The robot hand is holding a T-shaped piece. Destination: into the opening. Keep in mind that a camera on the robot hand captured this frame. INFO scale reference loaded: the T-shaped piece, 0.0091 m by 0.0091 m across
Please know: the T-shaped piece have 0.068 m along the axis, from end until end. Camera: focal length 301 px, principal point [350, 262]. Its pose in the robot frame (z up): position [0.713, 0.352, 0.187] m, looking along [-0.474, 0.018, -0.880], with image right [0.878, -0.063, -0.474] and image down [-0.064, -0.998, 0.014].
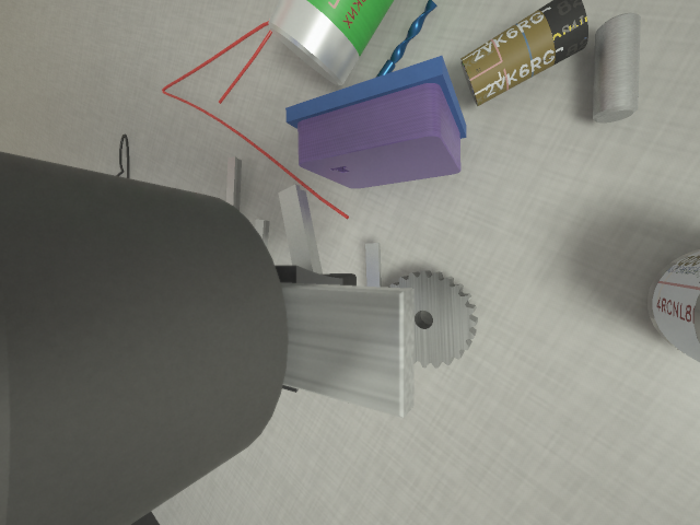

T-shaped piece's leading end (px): [294, 190]
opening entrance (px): [341, 169]
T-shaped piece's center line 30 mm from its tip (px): [309, 264]
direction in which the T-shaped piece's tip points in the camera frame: [-0.21, -0.97, 0.11]
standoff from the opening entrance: 0.0213 m
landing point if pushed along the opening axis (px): [293, 137]
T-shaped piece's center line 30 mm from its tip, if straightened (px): [296, 266]
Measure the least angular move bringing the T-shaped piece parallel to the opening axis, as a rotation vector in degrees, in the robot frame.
[1, 0, -13]
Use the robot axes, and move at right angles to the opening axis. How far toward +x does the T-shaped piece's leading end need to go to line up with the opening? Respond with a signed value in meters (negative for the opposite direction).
-0.0051
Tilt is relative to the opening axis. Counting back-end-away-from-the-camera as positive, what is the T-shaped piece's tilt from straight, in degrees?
-8 degrees
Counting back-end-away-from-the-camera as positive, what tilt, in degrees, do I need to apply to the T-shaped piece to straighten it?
8 degrees
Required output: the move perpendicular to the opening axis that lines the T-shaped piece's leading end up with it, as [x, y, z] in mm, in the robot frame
[-5.1, 0.2, -47.4]
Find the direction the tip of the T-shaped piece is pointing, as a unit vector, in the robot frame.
[-0.17, 0.98, -0.01]
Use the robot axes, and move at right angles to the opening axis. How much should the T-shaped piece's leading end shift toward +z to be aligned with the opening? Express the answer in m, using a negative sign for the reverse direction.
-0.0474
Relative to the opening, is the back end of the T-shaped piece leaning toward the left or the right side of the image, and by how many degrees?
Toward the right side, 10 degrees
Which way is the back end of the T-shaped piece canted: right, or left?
It's canted right.
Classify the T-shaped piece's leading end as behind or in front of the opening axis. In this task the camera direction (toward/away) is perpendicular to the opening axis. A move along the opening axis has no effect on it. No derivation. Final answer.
in front
